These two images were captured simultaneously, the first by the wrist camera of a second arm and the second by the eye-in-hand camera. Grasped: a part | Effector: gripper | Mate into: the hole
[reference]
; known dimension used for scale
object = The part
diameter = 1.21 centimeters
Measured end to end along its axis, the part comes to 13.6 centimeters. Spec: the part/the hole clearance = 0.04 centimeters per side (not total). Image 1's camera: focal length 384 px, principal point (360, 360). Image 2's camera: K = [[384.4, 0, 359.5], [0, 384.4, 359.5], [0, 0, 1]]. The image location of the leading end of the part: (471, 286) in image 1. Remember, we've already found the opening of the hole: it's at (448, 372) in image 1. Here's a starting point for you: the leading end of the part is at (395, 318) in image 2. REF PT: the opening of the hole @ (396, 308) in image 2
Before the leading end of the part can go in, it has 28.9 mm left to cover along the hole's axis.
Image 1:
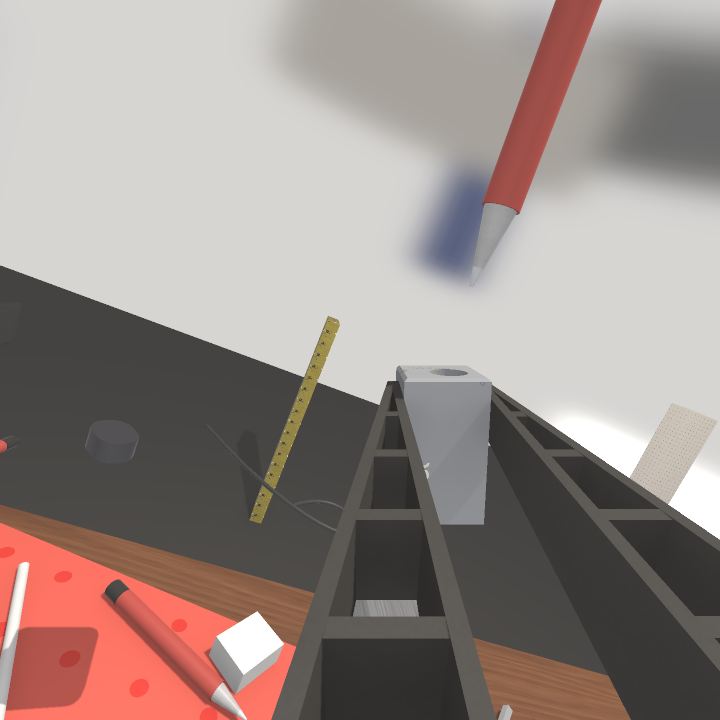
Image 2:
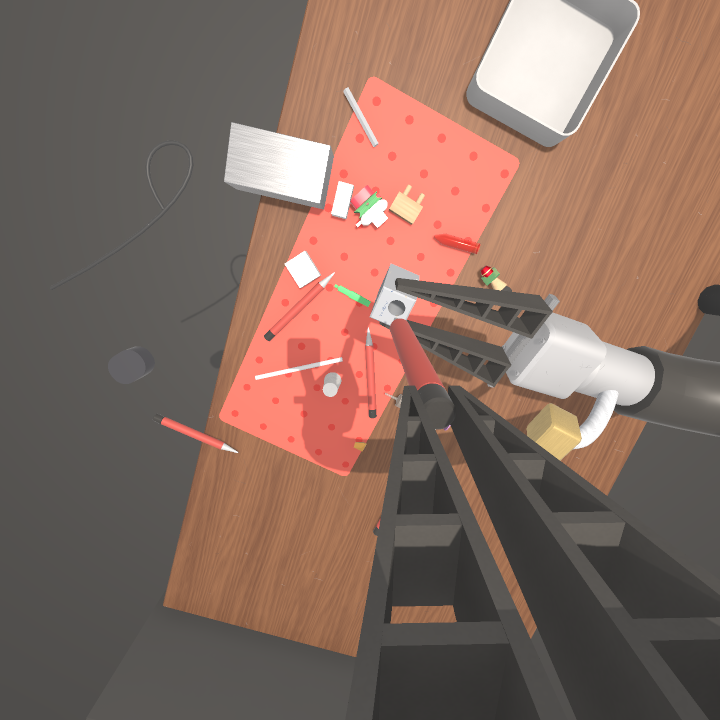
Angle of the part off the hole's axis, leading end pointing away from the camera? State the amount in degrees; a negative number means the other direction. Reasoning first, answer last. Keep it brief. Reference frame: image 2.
Leading end at (395, 318)
50 mm back along its center line: (404, 339)
If it were straight, that would be at (386, 359)
The difference has a component of 20.4 px towards the camera
At about 1.54 px/mm, that's 20.4 / 1.54 = 13.2 mm
Its tail end leans asin(13.2 / 50) = 15° that way, so its leading end points away from the camera
So: 15

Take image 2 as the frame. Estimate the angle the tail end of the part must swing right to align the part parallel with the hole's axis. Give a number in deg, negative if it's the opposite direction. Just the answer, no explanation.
-9

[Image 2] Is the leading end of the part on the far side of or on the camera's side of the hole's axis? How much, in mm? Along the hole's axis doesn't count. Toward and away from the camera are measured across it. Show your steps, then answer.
Image 2: leading end at (395, 318), hole at (396, 308)
Image 1: leading end at (471, 286), hole at (448, 372)
Let g be the gap along the axis, d the offset away from image 2's camera, and s the offset to the right in image 2
s ≈ 0.5 mm
In image 2 it looks 6.7 mm out along the axis: 0.44 g + 0.9 d = 6.7
In image 1 it looks 28.9 mm out along the axis: 0.98 g - 0.08 d - 0.16 s = 28.9
Solving: g = 29.0 mm, d = -6.7 mm
So: 6.7 mm to the camera's side

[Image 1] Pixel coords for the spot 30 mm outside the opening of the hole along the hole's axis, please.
(451, 283)

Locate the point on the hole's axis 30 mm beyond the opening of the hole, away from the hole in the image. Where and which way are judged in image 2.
(392, 327)

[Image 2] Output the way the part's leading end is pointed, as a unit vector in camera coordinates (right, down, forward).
[-0.02, -0.34, 0.94]

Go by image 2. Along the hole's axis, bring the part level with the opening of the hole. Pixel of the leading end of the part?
(399, 300)

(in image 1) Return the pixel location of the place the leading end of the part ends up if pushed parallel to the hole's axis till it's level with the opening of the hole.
(467, 371)
